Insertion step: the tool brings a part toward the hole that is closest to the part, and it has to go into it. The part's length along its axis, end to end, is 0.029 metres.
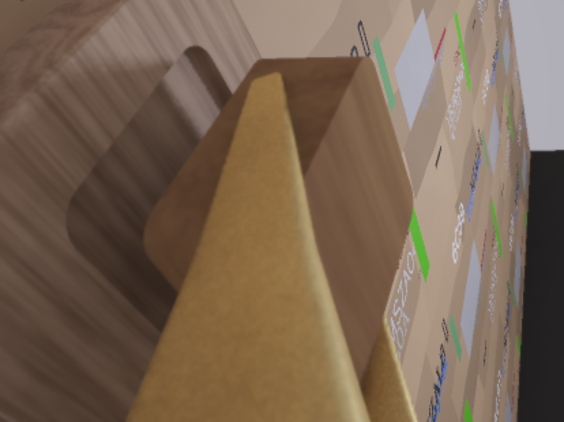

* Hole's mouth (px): (199, 198)
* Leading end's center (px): (257, 210)
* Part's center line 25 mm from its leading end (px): (345, 221)
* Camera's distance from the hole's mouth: 14.7 cm
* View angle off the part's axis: 57°
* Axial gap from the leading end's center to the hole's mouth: 15 mm
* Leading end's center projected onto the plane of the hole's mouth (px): (211, 208)
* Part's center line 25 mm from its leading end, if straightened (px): (346, 212)

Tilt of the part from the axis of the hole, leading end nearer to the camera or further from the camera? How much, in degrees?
0°

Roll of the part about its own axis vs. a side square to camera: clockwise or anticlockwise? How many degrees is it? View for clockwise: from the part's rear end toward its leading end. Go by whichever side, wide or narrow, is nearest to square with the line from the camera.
Clockwise, 34°

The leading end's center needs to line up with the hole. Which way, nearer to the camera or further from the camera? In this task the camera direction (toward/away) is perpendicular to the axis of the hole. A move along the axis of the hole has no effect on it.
Nearer

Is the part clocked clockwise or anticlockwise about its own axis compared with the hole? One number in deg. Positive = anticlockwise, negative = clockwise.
0

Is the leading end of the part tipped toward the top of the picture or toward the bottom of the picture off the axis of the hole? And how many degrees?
Up, 5°
